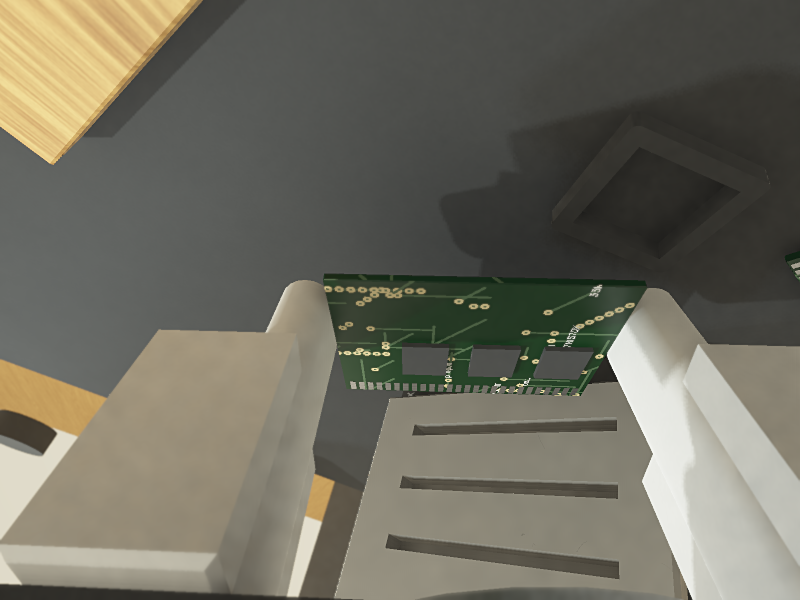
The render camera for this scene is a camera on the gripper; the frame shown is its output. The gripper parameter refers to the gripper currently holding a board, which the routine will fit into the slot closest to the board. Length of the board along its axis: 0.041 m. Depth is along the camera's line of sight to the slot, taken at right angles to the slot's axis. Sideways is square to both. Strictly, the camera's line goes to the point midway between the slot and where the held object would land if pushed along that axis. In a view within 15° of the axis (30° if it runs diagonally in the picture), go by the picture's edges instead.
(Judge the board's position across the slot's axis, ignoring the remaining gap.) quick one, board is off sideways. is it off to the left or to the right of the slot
to the left
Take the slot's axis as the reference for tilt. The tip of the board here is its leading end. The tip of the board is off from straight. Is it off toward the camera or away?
away
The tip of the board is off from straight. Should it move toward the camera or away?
toward
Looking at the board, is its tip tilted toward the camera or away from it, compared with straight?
away
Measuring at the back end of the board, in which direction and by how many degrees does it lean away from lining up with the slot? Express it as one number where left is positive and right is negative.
-22°
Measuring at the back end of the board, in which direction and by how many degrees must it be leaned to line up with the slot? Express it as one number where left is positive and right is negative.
+22°
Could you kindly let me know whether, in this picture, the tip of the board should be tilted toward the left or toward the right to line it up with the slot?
The tip should be tilted toward the right.
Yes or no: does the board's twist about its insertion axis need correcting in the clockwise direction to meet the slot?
Yes
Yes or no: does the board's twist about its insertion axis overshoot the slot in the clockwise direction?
No
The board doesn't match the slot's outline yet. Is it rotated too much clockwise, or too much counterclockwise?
It's rotated too much counterclockwise.
